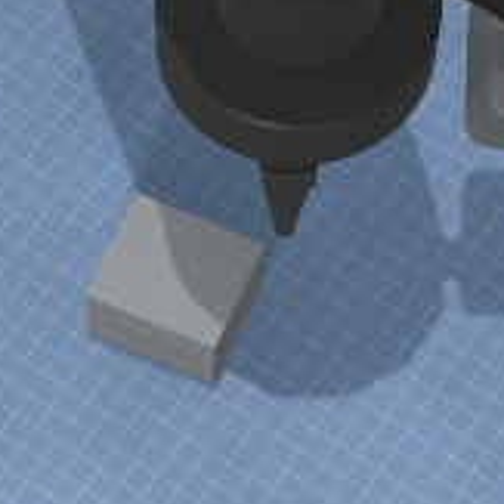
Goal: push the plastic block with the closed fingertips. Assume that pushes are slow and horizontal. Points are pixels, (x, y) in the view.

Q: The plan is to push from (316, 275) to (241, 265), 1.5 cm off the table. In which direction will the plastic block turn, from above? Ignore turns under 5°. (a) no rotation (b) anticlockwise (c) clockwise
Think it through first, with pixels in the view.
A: In the view, it goes mostly left.
The center of mass is at (175, 289).
The push's line passes above the center of mass.
Pushing left, above the center of mass, turns it counterclockwise.
Answer: b
